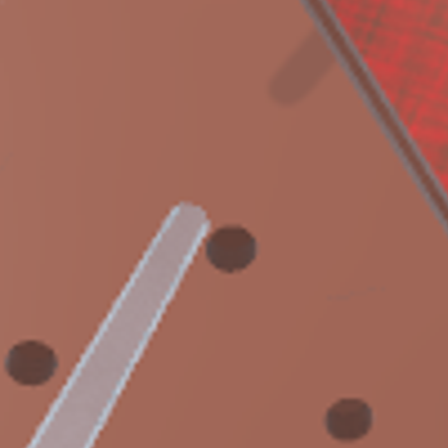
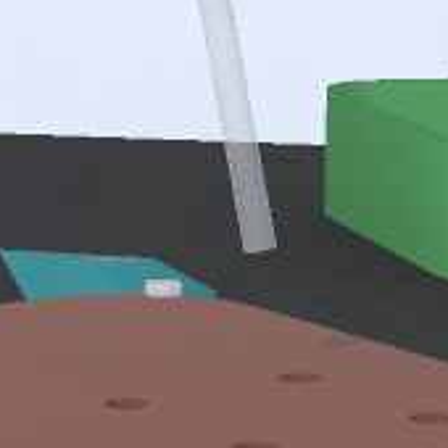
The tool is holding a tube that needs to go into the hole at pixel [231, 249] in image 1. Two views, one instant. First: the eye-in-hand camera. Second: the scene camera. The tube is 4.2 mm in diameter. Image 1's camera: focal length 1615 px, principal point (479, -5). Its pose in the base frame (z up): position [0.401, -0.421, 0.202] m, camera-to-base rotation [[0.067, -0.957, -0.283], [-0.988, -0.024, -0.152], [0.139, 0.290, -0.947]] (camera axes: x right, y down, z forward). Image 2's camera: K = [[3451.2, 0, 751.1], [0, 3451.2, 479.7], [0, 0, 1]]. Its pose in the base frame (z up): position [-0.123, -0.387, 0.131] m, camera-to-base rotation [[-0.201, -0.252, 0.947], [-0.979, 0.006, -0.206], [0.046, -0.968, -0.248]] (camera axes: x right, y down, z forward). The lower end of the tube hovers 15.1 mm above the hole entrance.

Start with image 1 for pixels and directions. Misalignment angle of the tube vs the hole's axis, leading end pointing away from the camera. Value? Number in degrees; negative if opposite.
2
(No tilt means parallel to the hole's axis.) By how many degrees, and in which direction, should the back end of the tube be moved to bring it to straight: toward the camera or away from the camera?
2°, away from the camera
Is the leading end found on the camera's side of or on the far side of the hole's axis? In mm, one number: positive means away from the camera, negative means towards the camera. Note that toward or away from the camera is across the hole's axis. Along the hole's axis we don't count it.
-10.2
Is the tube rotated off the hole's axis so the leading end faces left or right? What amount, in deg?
11° right
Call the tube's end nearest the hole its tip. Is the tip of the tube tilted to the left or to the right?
The tip is tilted to the right.
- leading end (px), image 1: (188, 222)
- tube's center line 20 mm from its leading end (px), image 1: (140, 305)
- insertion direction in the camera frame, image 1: [-0.14, -0.29, 0.95]
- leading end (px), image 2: (260, 248)
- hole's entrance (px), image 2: (300, 377)
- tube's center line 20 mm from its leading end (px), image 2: (232, 99)
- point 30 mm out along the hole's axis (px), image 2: (303, 149)
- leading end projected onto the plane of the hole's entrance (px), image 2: (259, 360)
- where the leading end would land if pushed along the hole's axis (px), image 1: (192, 166)
